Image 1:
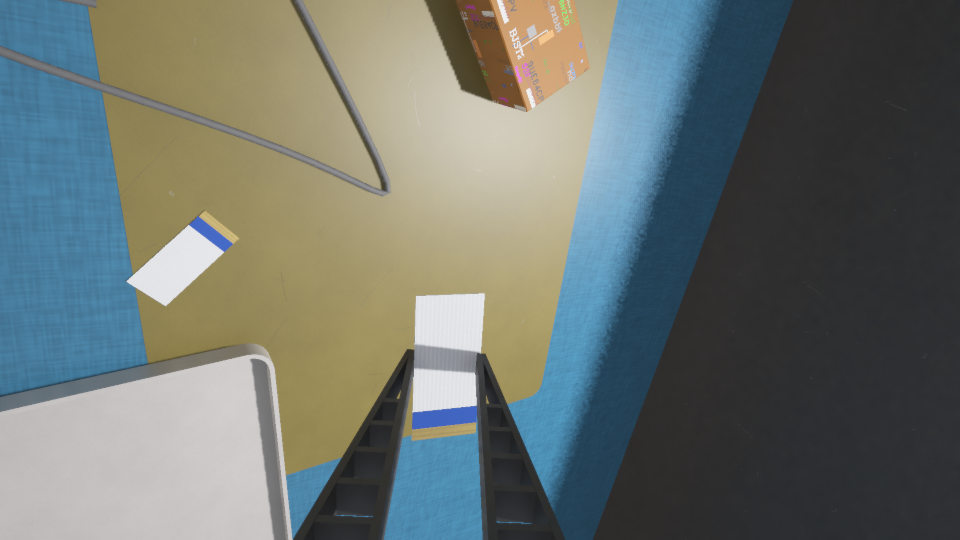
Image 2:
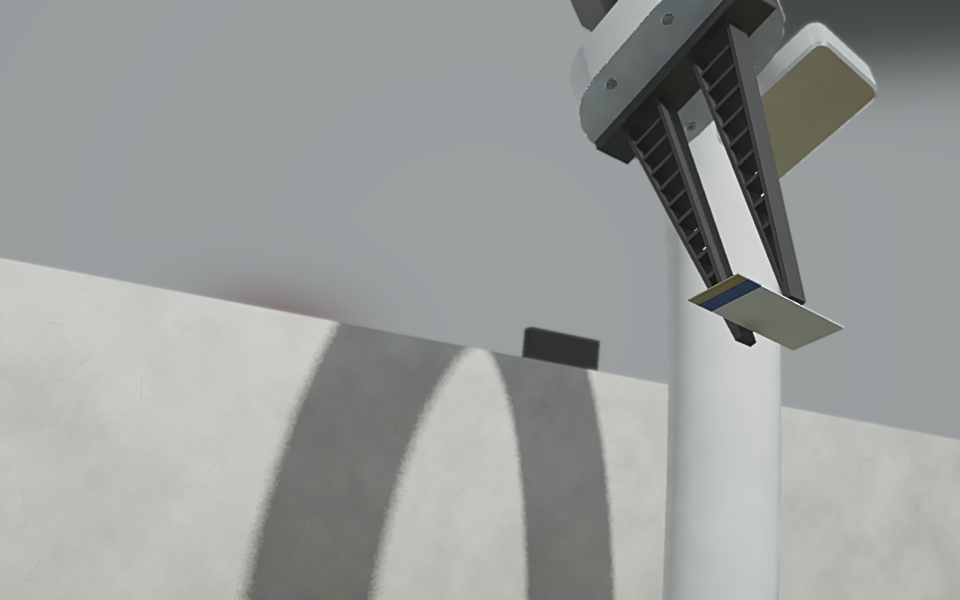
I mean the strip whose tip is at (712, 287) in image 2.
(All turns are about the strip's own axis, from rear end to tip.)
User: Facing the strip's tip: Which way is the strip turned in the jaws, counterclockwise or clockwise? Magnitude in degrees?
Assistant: Clockwise, 15°

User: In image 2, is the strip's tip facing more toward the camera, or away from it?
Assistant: Toward

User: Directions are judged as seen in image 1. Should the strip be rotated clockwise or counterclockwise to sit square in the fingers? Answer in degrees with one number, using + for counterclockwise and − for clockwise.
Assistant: -15
